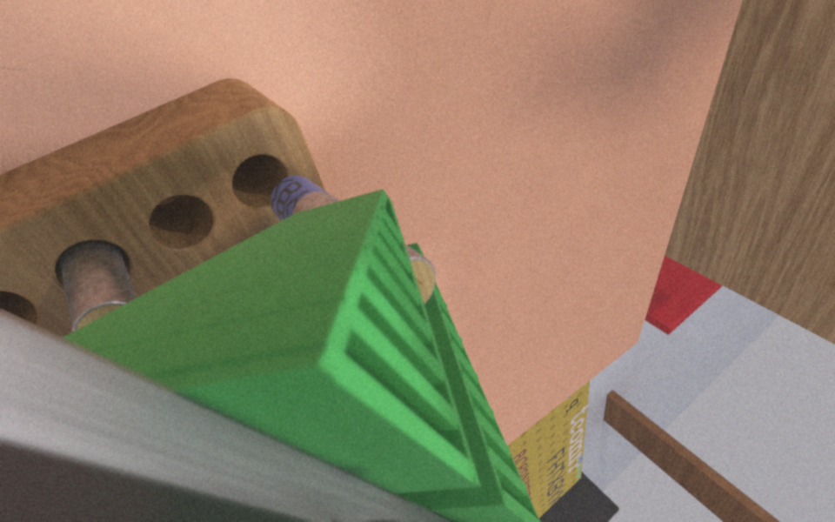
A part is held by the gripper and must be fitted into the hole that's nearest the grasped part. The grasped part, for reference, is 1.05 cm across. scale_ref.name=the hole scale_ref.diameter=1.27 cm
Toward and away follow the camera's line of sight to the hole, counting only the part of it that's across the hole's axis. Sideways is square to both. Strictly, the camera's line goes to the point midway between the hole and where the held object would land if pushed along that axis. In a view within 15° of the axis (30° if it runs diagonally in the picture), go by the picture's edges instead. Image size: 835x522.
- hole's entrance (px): (261, 182)
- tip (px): (293, 198)
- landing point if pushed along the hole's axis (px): (277, 183)
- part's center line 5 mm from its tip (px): (303, 206)
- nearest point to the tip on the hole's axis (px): (276, 198)
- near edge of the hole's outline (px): (242, 163)
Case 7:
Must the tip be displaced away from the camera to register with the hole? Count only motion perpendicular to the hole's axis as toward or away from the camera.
no
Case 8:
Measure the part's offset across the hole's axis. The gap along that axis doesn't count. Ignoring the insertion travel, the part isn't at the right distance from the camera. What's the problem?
It's too far from the camera.
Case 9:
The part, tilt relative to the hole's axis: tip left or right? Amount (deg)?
left, 3.5°
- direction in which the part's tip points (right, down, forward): [-0.59, -0.40, 0.70]
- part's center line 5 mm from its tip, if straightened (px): (303, 208)
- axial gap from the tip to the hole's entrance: 8.9 mm
